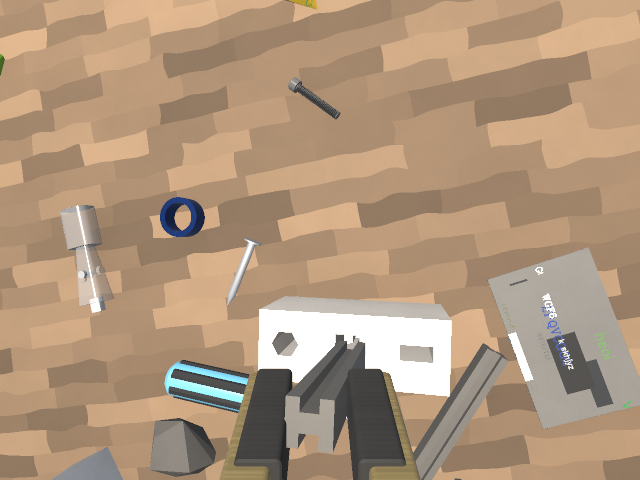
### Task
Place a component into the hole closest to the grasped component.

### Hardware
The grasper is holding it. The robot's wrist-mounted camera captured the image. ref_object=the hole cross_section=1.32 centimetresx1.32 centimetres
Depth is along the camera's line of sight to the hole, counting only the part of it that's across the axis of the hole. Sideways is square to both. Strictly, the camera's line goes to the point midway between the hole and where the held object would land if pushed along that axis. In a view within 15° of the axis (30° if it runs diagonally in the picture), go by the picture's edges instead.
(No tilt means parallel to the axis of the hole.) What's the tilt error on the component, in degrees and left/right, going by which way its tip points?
2° right
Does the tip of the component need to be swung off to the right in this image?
No.
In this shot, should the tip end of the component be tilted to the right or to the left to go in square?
It should be tilted to the left.
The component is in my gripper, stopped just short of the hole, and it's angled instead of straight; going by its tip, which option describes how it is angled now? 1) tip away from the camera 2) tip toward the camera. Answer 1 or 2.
1
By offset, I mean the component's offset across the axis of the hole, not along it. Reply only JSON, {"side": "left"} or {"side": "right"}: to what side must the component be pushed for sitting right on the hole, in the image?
{"side": "left"}
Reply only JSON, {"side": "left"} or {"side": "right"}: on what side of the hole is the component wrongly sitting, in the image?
{"side": "right"}
